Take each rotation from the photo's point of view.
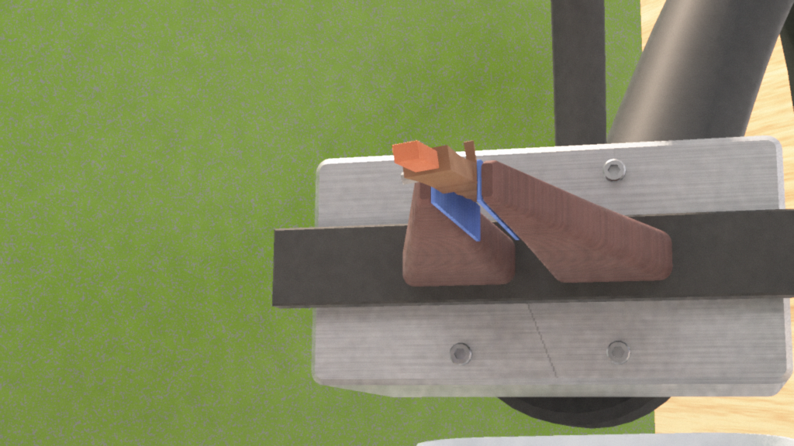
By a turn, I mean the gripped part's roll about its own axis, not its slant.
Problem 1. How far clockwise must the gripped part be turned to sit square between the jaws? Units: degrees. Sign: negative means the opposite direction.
7
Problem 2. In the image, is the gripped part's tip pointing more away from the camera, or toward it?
Toward
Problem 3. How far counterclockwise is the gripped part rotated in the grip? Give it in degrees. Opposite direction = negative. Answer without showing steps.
7
